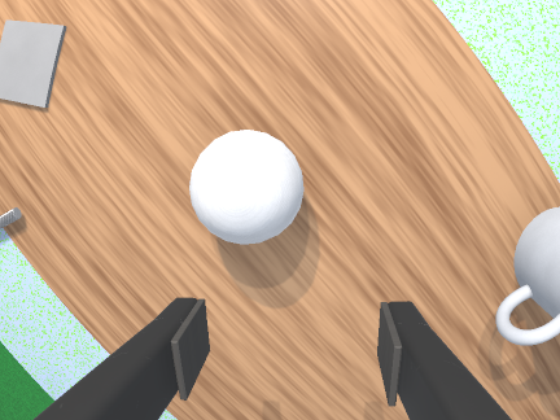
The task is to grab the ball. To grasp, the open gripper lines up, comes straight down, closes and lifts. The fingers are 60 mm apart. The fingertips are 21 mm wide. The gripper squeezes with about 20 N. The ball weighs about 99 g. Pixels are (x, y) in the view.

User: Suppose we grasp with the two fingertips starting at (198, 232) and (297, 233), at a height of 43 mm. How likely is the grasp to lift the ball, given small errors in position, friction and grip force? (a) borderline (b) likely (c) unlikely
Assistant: a
